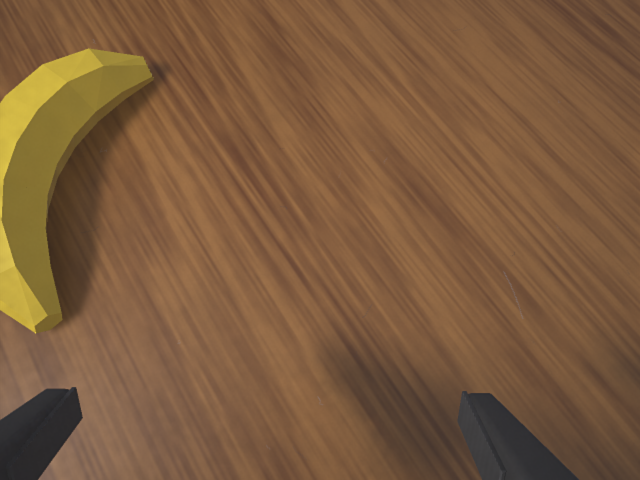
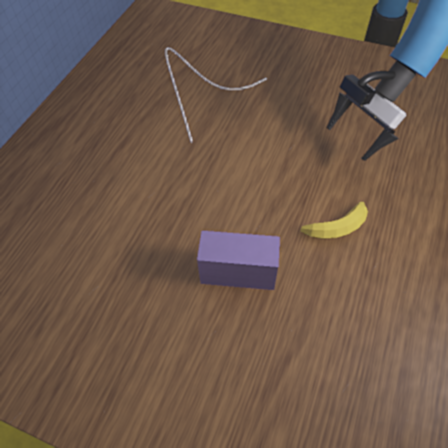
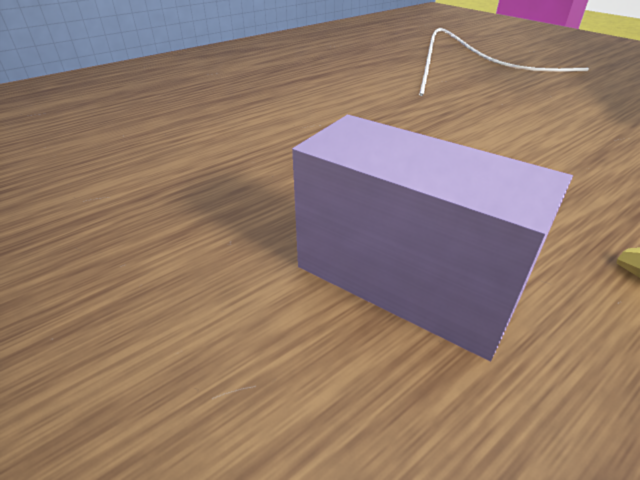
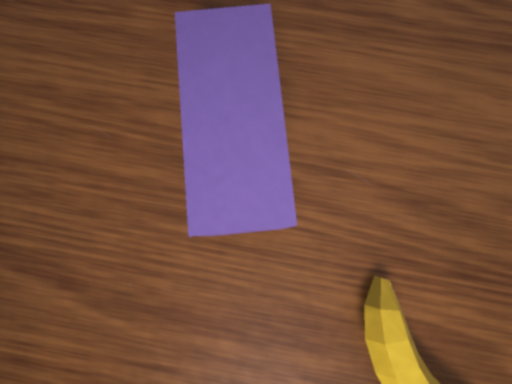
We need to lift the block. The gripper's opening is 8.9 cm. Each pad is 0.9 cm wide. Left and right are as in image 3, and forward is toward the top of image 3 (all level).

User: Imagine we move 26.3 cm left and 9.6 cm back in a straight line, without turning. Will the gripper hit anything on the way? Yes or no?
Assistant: Yes
